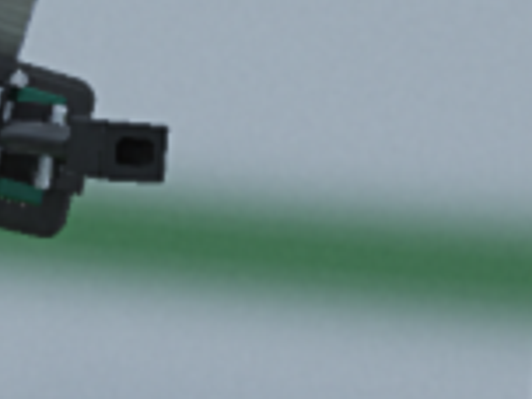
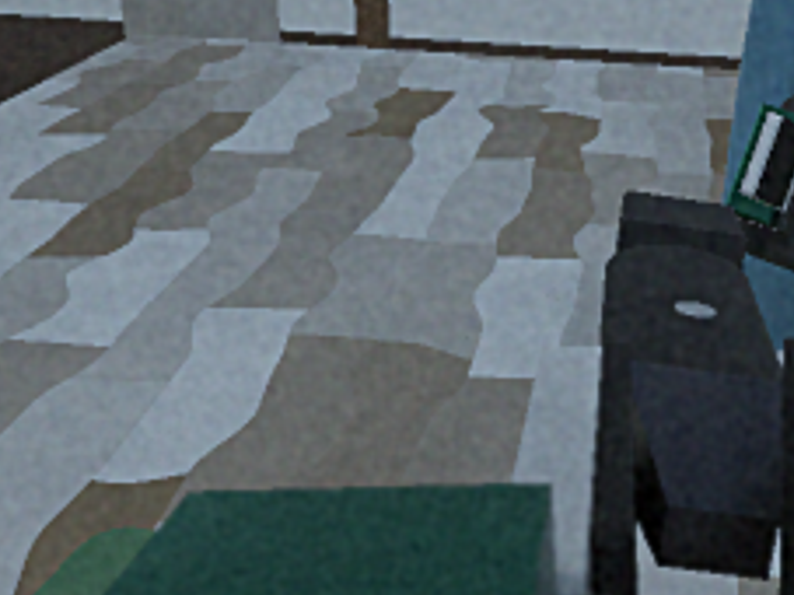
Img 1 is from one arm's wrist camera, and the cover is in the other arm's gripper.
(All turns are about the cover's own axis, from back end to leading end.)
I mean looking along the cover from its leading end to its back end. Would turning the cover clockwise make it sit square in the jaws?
Yes
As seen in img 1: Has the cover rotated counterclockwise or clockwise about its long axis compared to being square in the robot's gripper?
Counterclockwise
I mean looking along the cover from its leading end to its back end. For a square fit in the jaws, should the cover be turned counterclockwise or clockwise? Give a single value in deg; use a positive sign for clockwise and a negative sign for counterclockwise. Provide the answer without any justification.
10
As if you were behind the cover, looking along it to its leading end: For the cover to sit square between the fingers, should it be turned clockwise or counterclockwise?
Counterclockwise
